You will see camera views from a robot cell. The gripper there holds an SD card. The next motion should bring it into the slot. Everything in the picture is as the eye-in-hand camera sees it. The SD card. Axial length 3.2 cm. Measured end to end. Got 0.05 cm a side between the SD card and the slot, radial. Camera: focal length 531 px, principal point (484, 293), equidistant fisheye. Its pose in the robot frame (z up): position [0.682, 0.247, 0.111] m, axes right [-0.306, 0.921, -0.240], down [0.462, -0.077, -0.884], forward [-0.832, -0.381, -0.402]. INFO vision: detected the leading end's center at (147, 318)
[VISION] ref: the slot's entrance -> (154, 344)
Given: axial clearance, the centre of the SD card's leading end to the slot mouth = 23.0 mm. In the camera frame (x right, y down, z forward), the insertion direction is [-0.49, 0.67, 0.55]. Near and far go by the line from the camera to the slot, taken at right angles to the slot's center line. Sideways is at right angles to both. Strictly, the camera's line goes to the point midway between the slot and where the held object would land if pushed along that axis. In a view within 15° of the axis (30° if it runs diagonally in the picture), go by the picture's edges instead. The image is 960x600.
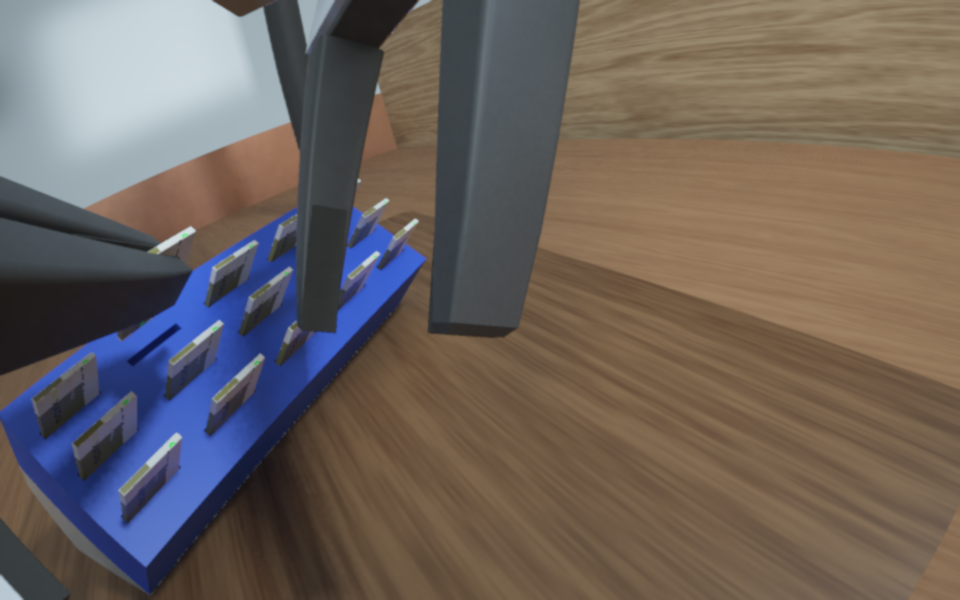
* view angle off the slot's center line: 37°
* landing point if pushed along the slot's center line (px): (144, 363)

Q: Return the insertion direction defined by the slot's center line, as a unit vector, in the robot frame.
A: [0.00, -0.72, -0.70]

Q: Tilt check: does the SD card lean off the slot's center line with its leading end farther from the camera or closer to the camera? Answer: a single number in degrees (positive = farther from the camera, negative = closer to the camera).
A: 5

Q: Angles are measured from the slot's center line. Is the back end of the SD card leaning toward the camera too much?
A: Yes

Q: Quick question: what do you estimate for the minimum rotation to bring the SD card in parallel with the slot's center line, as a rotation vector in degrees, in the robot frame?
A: [5, -1, 1]

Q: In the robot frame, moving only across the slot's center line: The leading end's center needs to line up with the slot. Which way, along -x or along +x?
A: -x

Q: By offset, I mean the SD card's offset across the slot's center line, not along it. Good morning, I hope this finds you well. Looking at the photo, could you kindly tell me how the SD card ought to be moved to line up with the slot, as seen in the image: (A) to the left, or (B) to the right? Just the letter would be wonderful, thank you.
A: B

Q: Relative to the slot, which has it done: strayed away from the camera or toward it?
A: toward

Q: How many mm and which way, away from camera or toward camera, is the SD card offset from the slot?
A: 8.5 mm toward the camera.

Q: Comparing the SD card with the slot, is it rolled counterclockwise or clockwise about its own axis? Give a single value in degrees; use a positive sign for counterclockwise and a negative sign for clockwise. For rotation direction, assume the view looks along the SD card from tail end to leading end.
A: 0

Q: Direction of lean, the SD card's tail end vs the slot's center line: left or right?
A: right

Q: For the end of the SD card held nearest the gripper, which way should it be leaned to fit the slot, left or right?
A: left
